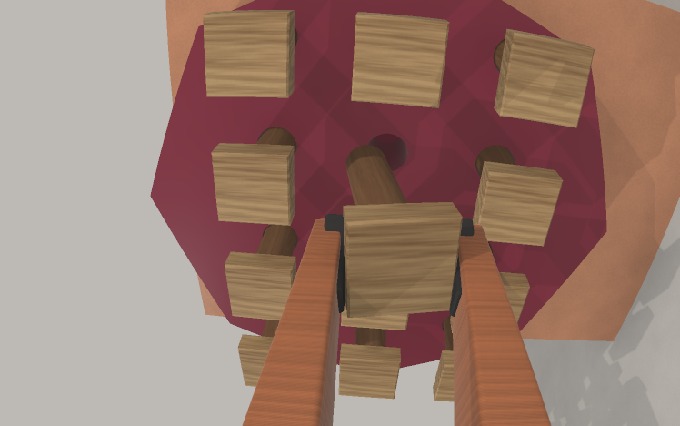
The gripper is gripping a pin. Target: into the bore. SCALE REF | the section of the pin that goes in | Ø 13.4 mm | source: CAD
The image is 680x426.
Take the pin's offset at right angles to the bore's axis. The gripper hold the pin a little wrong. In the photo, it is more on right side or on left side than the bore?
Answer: Left side

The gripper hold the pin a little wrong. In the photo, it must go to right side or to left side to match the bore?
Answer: Right side

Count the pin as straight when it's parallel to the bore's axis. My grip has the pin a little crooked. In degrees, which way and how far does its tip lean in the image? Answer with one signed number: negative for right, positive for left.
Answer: 9°

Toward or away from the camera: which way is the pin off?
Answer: Toward the camera

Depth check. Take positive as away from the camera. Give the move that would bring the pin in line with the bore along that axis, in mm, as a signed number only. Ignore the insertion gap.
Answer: +0.6

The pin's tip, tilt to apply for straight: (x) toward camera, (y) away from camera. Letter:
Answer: x

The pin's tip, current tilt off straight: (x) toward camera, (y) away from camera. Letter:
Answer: y
